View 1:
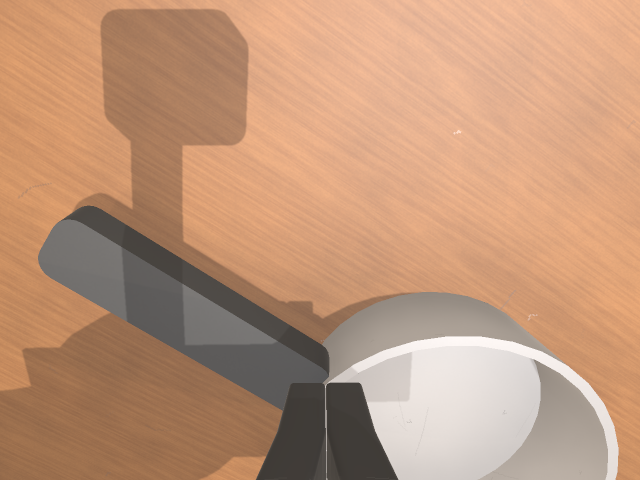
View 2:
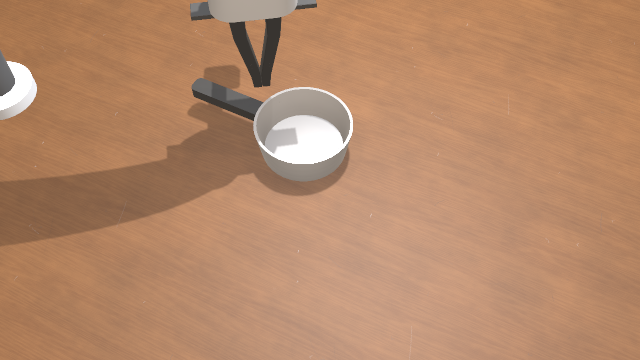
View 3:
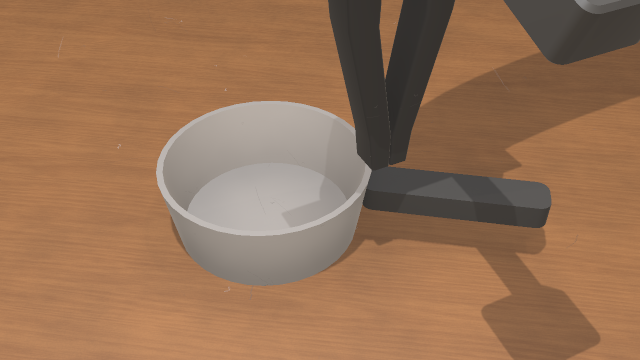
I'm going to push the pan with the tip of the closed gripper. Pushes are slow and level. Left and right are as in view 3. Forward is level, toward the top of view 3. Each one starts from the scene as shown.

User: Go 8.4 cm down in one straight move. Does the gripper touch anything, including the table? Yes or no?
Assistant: Yes

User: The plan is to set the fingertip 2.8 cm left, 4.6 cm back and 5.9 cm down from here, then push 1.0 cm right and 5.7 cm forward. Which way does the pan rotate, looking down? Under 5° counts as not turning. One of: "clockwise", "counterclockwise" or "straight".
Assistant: counterclockwise

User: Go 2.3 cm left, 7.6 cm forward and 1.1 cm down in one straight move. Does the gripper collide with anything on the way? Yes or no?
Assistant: No

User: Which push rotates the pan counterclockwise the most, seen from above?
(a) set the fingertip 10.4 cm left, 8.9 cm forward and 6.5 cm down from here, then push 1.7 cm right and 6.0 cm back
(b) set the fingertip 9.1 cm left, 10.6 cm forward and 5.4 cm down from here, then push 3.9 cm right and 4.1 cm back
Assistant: (a)

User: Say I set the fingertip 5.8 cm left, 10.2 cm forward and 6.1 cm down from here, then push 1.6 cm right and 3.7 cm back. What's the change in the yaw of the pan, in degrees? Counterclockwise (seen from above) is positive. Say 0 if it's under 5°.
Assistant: -7

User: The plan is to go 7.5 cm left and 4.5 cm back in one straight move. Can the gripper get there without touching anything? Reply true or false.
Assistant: true

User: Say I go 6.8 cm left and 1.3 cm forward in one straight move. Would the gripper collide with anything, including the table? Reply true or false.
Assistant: false

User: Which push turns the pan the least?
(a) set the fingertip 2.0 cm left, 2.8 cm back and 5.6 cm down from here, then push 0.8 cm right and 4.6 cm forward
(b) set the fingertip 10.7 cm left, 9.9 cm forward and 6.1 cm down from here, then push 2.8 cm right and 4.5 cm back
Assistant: (b)
